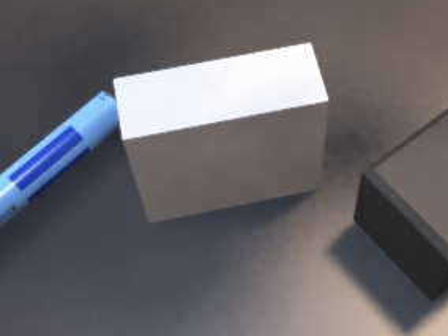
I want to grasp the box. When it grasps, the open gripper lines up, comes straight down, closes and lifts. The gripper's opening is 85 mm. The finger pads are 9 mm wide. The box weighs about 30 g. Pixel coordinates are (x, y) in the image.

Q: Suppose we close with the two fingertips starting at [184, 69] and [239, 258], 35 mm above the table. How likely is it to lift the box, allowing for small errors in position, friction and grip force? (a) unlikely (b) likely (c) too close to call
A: b
